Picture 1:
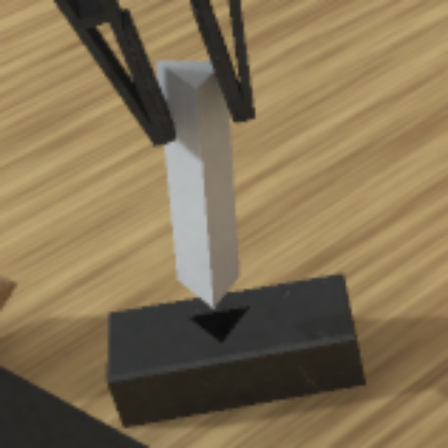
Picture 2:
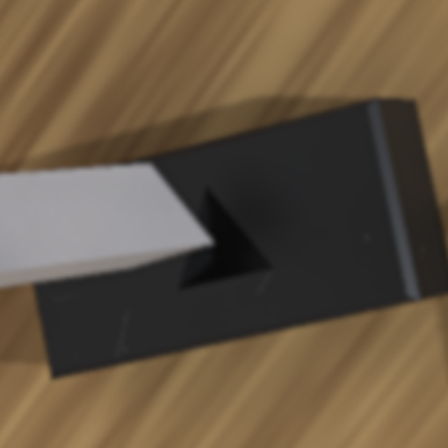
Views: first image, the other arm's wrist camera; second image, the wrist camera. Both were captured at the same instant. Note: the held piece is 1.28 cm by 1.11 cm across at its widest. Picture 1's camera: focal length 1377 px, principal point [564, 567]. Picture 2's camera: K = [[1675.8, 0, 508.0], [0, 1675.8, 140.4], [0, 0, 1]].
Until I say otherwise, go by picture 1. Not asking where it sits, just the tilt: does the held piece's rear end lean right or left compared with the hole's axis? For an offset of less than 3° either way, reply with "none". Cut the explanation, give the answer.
Right
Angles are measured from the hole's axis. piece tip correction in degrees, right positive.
9.2
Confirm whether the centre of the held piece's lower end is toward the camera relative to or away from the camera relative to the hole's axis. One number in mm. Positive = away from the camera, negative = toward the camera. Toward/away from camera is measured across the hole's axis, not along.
-3.6
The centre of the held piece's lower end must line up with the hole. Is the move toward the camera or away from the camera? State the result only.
Away
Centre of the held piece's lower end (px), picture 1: [210, 288]
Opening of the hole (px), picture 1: [219, 322]
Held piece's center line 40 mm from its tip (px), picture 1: [196, 109]
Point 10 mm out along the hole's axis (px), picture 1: [209, 283]
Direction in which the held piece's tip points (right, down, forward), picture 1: [-0.11, 0.71, 0.70]
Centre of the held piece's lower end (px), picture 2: [164, 224]
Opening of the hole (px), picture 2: [219, 247]
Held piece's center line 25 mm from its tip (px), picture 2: [8, 243]
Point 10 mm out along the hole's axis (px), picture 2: [177, 253]
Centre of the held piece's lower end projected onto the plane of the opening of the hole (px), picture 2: [210, 220]
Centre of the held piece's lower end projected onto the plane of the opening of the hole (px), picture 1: [222, 331]
